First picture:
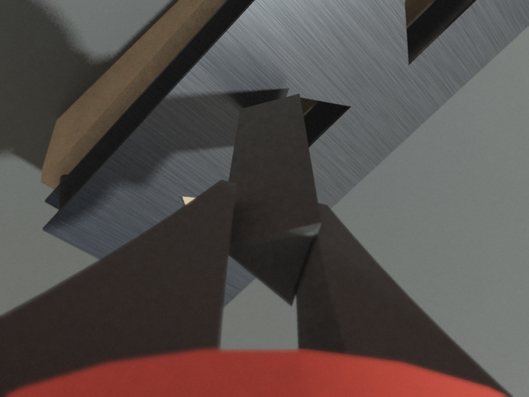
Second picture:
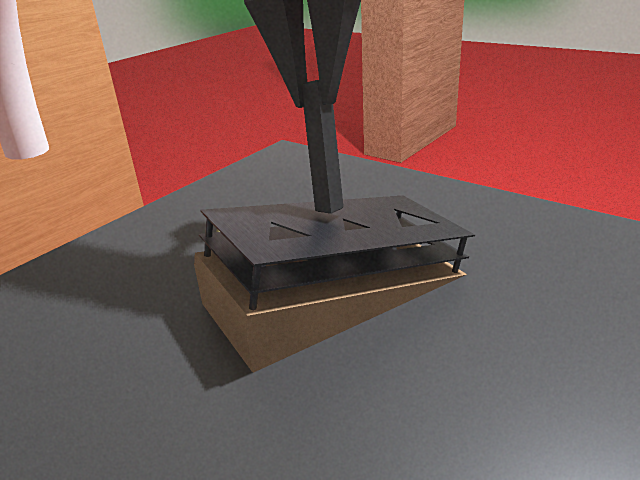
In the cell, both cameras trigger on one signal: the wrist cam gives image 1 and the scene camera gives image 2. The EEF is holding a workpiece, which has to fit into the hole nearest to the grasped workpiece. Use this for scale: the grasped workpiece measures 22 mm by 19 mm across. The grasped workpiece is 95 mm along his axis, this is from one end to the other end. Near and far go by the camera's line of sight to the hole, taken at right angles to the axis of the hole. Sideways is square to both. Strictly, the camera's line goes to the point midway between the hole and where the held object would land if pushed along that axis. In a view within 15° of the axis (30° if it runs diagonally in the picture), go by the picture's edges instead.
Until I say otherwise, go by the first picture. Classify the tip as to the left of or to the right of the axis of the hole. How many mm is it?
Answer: Left, 12.8 mm
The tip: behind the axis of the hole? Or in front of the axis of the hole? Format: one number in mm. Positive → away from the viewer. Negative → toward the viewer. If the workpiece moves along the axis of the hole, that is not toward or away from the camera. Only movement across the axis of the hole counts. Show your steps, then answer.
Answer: The first picture: tip at [274, 116], hole at [318, 118]
The second picture: tip at [330, 211], hole at [352, 225]
Let g be the gap along the axis, d the offset away from the first picture's camera, and s the offset to the right in the first picture
s ≈ -12.8 mm
In the first picture it looks -10.5 mm out along the axis: 0.56 g + 0.83 d + 0.04 s = -10.5
In the second picture it looks 7.3 mm out along the axis: 0.93 g - 0.31 d + 0.18 s = 7.3
Solving: g = 5.2 mm, d = -15.5 mm
Answer: -15.5
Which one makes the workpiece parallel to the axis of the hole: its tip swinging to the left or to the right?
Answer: Left
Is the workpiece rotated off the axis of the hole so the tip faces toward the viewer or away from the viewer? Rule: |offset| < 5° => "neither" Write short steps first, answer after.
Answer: Tip at [274, 116]
50 mm back along its center line: [275, 173]
If it were straight, that would be at [323, 190]
The difference has a component of 37.4 px toward the viewer
At about 2.76 px/mm, that's 37.4 / 2.76 = 13.6 mm
Its back end leans asin(13.6 / 50) = 16° that way, so its tip points away from the viewer
Answer: Away
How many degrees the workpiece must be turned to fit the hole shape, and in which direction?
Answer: 31° clockwise
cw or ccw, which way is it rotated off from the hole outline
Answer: ccw
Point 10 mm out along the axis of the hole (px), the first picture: [327, 129]
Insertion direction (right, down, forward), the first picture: [-0.28, -0.55, 0.79]
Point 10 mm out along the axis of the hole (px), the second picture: [355, 212]
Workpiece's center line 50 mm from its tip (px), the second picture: [322, 144]
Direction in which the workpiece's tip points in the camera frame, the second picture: [0.11, 0.97, 0.22]
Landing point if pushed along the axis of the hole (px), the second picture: [329, 217]
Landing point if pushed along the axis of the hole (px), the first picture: [270, 111]
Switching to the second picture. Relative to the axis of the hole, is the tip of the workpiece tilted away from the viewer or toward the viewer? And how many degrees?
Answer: Toward, 10°
